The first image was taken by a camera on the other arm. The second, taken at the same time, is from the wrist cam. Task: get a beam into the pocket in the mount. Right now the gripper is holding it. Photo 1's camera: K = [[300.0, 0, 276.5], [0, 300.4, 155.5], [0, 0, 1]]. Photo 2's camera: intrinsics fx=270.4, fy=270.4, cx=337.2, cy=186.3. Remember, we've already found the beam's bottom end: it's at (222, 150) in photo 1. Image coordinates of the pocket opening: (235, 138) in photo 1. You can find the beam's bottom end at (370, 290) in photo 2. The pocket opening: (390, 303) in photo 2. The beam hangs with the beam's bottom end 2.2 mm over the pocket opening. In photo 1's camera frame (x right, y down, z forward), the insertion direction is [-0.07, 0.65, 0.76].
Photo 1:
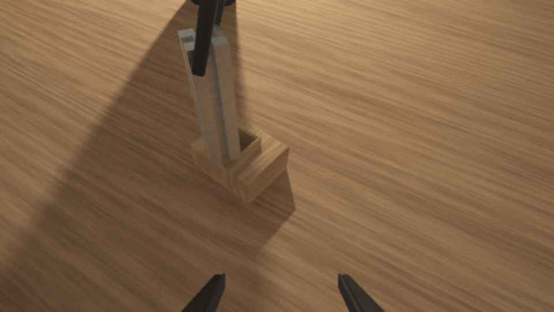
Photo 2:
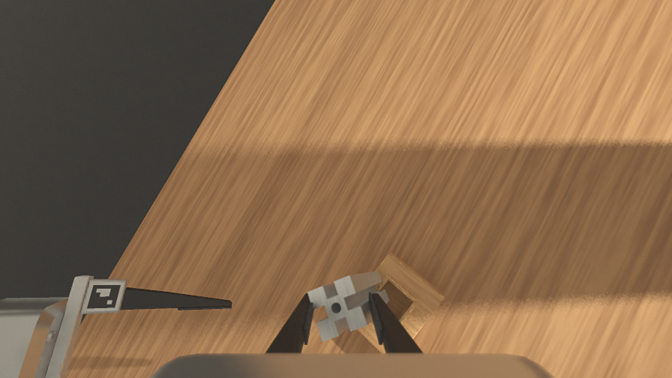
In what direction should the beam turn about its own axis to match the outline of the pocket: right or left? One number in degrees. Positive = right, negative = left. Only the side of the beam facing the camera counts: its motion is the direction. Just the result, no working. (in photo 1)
+29
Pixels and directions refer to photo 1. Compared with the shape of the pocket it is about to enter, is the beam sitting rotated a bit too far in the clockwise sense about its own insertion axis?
Yes
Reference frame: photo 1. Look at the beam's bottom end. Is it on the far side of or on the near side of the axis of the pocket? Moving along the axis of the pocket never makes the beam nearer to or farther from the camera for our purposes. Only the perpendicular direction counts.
Near side
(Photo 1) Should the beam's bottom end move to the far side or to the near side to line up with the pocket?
Far side
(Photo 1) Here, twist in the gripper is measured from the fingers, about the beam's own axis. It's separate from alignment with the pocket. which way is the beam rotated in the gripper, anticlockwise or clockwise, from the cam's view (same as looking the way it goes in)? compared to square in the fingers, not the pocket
anticlockwise
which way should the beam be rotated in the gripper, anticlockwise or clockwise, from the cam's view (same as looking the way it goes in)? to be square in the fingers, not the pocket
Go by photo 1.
clockwise
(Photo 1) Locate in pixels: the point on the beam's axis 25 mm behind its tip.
(217, 123)
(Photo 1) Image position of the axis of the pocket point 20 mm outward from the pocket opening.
(234, 117)
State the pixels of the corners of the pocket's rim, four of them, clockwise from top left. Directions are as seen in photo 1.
(214, 139), (234, 124), (256, 137), (236, 154)
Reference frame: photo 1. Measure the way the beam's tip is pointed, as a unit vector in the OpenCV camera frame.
[-0.02, 0.65, 0.76]
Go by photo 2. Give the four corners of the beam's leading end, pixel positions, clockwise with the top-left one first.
(351, 281), (377, 271), (389, 300), (362, 310)
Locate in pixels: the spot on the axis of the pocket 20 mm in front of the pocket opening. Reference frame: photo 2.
(387, 309)
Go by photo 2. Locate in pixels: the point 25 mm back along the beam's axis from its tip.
(362, 294)
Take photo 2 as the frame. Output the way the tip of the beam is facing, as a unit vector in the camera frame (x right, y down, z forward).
[0.28, 0.27, 0.92]
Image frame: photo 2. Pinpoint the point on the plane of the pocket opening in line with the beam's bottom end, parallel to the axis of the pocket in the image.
(370, 290)
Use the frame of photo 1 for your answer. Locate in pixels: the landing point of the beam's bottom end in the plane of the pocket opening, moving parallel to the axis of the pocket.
(222, 152)
